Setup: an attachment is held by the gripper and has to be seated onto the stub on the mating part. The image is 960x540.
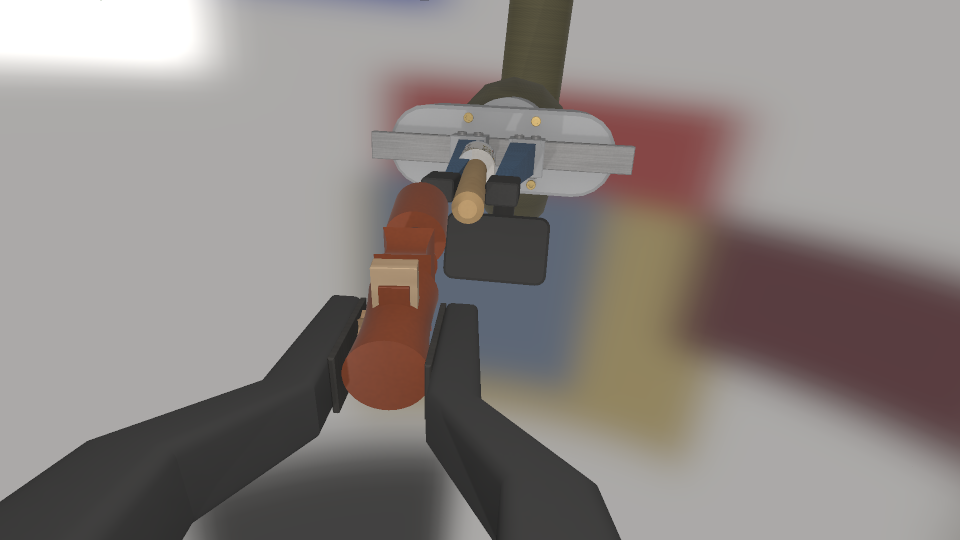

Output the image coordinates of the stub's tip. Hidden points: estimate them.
(467, 209)
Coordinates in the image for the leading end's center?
(421, 207)
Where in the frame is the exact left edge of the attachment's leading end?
(394, 207)
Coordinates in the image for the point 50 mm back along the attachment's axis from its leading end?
(399, 315)
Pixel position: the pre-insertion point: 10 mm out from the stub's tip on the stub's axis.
(465, 218)
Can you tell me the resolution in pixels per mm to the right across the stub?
3.9
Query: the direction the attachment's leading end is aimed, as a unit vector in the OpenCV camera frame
[-0.02, -0.48, 0.88]
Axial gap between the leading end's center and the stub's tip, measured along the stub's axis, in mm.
Can't tell exactly from nearly end-on: roughly 0 to 11 mm. A side view would help.
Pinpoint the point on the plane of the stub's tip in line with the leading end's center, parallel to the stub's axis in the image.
(422, 206)
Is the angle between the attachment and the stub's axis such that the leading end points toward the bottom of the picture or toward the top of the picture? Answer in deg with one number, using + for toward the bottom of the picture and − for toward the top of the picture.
-9
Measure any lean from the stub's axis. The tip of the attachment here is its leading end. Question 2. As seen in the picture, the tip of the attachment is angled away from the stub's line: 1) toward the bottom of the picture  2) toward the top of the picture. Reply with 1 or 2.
2
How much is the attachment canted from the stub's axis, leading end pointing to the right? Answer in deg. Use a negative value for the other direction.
-3
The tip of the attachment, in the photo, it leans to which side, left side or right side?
left
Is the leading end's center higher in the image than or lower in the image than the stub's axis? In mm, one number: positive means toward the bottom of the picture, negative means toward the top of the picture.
-0.7
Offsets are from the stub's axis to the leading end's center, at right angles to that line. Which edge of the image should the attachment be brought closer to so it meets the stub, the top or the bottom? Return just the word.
bottom
